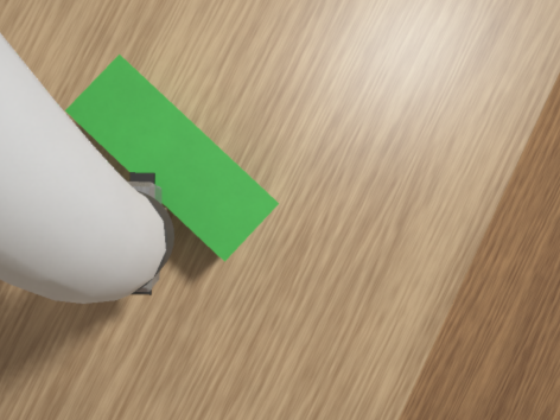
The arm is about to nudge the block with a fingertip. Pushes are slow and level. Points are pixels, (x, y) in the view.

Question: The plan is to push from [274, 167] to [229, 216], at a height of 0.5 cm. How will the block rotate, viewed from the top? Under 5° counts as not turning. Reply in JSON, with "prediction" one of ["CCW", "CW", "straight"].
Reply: {"prediction": "CW"}
